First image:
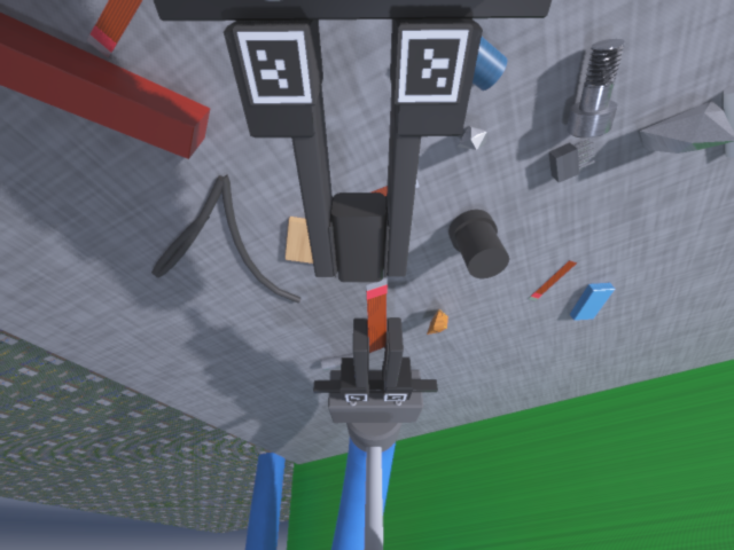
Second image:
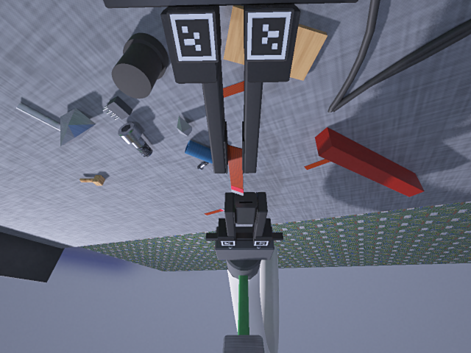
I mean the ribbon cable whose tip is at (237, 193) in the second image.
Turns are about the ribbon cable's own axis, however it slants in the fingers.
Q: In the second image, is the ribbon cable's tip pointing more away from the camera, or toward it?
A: away

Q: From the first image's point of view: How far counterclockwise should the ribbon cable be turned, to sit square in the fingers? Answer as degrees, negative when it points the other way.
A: -23

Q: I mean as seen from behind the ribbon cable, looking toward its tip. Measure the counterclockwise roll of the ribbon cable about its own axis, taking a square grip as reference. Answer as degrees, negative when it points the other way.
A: -23

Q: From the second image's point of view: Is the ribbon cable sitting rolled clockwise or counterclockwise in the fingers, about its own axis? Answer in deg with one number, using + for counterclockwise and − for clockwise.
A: -23
